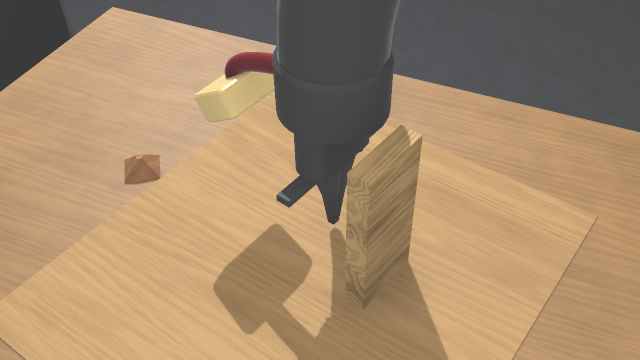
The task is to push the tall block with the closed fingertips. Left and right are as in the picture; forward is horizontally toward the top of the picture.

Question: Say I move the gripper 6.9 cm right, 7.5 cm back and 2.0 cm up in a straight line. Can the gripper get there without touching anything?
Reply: No
